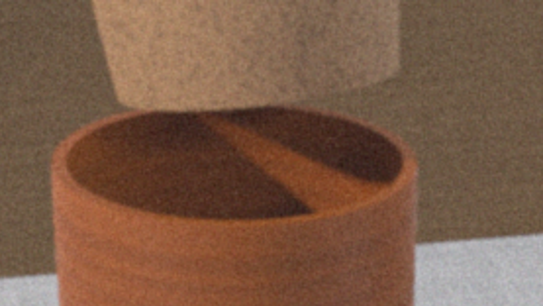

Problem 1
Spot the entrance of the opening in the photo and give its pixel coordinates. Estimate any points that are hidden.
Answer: x=236, y=159
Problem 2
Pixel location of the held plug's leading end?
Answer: x=259, y=81
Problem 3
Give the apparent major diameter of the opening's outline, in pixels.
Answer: 337 px
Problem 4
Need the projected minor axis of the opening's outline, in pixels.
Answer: 115 px
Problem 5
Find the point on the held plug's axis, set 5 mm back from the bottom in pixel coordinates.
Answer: x=252, y=30
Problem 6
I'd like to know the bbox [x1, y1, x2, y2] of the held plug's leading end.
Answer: [118, 55, 398, 110]
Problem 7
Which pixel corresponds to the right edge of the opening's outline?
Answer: x=403, y=159
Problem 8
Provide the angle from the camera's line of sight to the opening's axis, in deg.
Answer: 70 degrees
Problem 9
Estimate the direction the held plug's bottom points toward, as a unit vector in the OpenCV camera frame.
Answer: [0.09, 0.94, 0.33]
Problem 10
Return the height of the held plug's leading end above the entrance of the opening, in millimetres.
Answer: 5.0 mm
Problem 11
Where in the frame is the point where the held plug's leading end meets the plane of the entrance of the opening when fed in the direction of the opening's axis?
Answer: x=259, y=130
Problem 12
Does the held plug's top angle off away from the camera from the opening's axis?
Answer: Yes
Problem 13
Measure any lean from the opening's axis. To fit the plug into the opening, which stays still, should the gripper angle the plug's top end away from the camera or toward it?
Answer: Angle the top end 9 degrees toward the camera.
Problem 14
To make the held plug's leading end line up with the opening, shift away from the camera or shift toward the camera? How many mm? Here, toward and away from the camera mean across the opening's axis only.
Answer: Toward, 8.4 mm
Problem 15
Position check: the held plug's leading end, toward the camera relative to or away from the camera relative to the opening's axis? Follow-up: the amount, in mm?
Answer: Away, 8.4 mm
